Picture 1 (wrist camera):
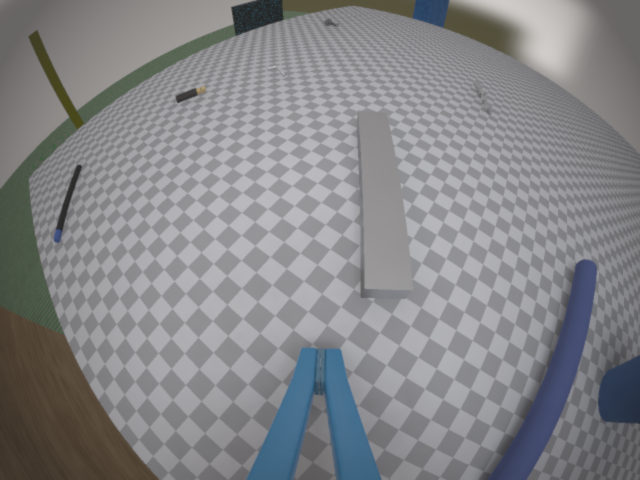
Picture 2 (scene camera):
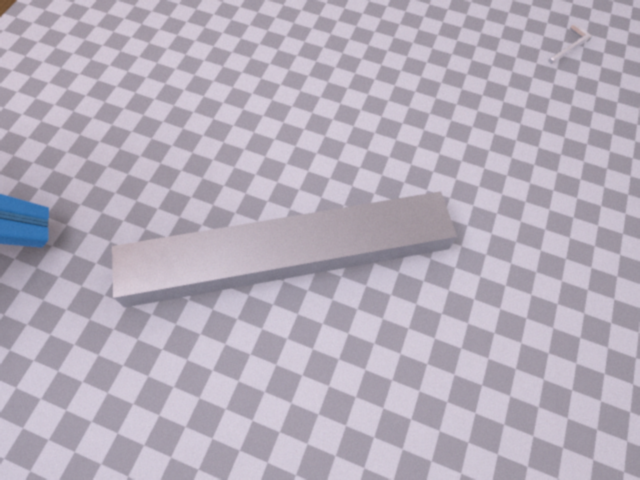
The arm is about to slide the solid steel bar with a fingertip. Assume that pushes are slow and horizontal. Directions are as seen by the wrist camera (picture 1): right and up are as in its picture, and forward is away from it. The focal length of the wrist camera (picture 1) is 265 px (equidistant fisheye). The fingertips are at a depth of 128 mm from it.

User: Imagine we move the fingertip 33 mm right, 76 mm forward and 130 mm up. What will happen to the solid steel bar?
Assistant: It slides along with almost no turn.

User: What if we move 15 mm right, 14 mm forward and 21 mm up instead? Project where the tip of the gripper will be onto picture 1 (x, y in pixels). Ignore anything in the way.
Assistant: [347, 310]

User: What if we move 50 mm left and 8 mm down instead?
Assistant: [229, 363]
